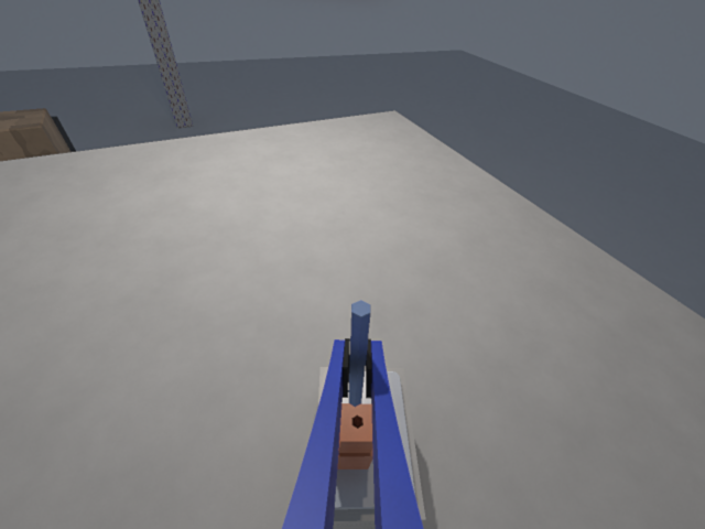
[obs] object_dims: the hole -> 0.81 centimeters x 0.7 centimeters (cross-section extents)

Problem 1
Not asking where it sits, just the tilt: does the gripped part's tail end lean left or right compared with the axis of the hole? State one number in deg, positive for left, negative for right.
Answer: 3
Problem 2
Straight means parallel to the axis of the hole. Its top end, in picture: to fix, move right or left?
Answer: right
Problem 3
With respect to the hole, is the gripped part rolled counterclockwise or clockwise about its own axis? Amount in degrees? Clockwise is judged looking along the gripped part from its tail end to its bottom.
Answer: 3° clockwise
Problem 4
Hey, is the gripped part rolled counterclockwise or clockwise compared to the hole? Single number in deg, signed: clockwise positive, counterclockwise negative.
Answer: 3
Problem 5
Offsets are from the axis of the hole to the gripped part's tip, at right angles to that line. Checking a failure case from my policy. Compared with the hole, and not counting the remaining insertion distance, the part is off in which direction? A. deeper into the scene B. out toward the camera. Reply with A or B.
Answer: B
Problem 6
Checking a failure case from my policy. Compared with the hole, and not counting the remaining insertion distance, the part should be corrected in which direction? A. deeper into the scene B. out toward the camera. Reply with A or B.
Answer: A
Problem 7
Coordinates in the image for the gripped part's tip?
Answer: (355, 399)
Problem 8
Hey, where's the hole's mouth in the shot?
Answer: (357, 421)
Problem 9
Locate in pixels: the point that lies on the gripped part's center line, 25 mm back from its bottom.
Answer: (356, 377)
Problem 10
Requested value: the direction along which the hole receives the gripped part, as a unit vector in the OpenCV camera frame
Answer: [-0.08, 0.70, 0.71]
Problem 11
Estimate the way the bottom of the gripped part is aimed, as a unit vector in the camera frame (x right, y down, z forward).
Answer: [-0.02, 0.71, 0.71]
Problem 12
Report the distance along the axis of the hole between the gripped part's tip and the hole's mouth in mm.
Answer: 38 mm
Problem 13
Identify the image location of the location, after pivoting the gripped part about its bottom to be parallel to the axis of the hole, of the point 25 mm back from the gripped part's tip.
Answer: (359, 378)
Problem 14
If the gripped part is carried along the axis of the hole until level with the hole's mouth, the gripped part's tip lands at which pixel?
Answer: (349, 425)
